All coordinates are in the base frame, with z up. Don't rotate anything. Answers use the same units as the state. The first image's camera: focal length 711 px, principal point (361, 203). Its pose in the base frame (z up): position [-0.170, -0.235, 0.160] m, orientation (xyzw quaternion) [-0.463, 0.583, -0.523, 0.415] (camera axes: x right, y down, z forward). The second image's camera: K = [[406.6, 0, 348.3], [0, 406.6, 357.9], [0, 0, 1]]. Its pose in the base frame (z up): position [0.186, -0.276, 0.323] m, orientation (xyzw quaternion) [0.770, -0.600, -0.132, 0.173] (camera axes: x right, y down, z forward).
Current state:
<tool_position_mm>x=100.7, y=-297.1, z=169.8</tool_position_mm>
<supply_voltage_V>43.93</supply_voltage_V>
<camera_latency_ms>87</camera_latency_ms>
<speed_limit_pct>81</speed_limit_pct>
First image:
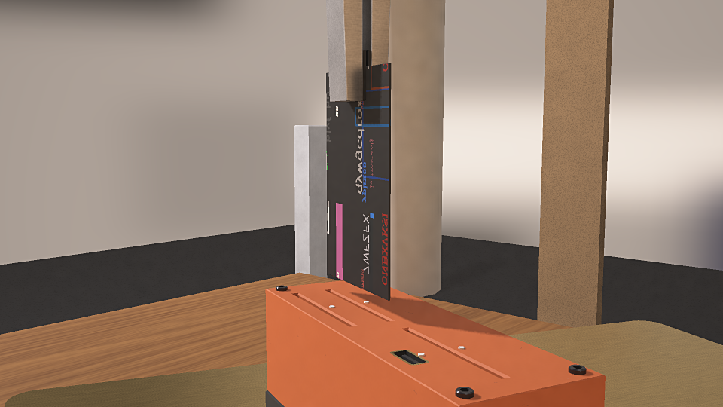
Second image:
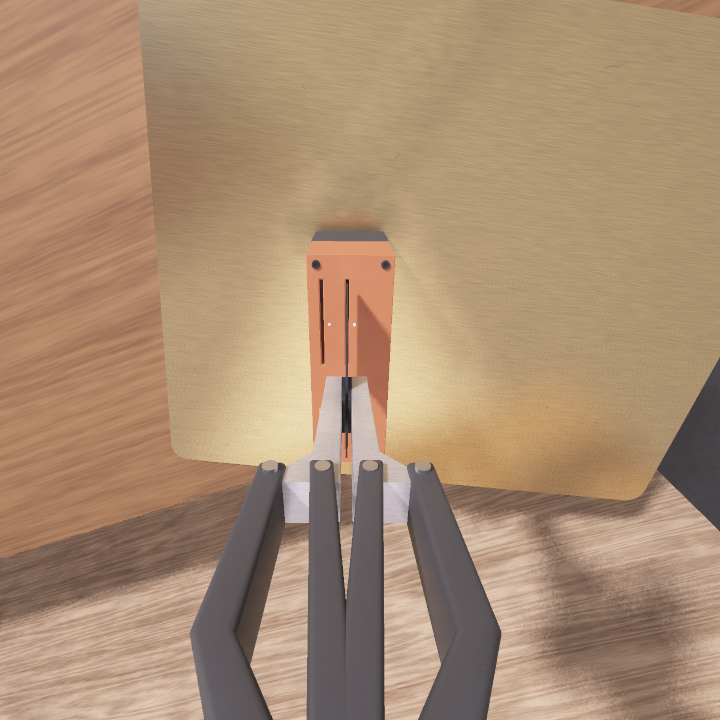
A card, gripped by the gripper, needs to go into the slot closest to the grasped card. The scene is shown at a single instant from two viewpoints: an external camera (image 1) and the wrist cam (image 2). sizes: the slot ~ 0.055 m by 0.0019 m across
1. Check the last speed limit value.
81%
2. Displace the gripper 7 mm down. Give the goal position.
x=100.7, y=-297.1, z=162.8
